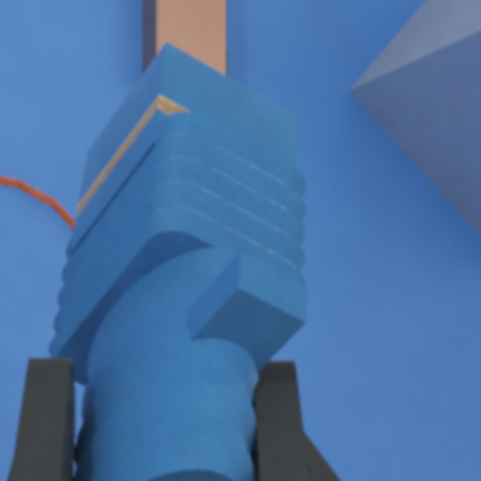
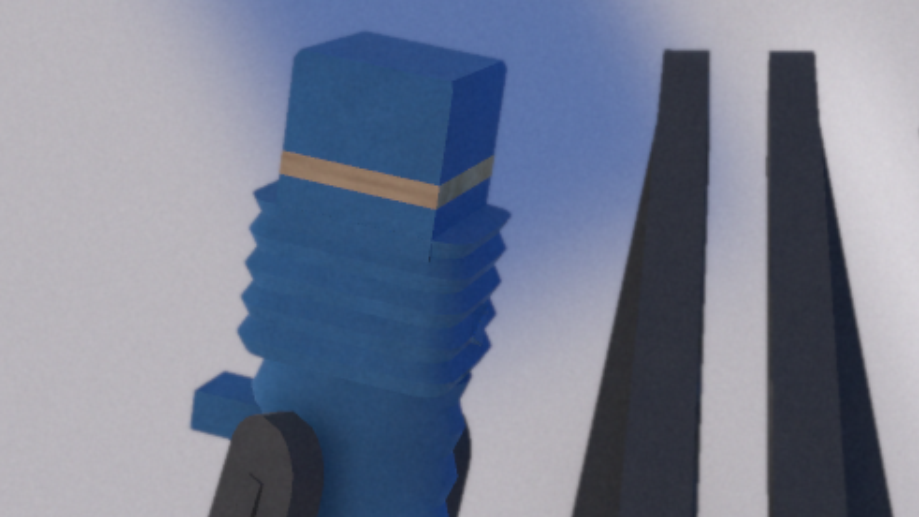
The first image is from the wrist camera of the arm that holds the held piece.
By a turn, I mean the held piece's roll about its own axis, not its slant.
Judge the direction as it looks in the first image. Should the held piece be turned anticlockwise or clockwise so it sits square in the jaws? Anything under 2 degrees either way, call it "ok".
Anticlockwise
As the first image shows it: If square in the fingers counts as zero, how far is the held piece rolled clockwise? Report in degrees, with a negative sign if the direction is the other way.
31
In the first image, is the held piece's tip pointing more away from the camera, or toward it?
Away
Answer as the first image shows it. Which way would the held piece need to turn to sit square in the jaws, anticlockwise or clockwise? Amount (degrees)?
Anticlockwise, 31 degrees
